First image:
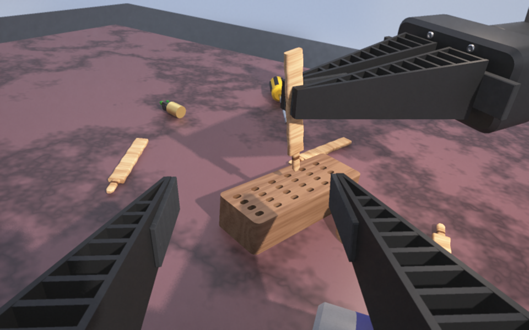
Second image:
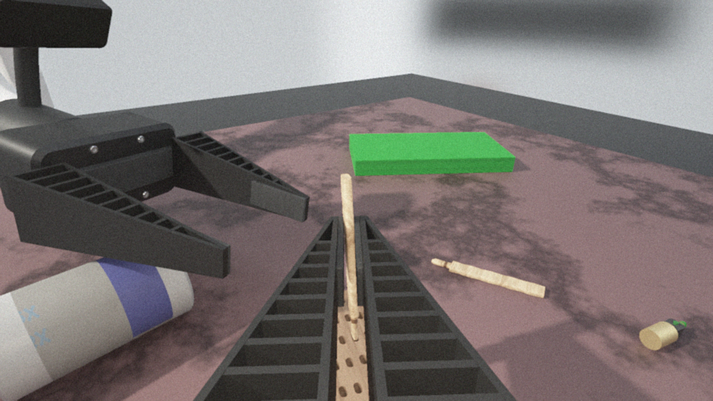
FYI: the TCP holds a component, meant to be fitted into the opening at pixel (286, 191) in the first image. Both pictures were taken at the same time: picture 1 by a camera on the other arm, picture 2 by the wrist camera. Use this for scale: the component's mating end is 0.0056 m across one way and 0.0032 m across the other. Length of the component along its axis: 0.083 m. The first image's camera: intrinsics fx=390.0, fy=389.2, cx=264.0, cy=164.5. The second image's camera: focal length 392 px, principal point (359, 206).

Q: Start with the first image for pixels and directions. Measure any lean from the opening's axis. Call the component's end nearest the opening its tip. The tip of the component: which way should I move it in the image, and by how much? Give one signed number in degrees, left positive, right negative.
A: 8°
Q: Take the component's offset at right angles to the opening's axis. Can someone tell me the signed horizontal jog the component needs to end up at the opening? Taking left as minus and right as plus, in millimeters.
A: -3.8 mm
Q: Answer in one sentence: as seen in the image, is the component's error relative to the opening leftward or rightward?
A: Its error is rightward.
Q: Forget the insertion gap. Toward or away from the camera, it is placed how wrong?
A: Too far away from the camera
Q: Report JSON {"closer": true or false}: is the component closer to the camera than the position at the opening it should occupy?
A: {"closer": false}
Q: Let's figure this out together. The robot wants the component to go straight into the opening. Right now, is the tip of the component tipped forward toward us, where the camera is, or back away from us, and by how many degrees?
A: Back away from us, 10 degrees.
